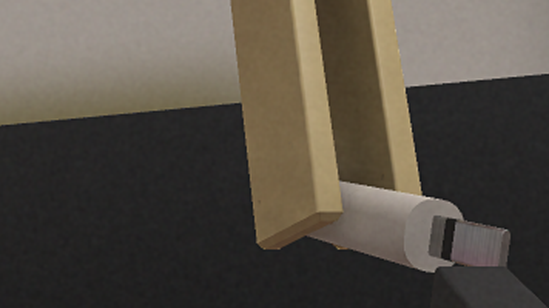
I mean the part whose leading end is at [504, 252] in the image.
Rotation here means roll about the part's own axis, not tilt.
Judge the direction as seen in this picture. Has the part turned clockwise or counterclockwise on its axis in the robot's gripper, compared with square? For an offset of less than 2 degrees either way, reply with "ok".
Clockwise
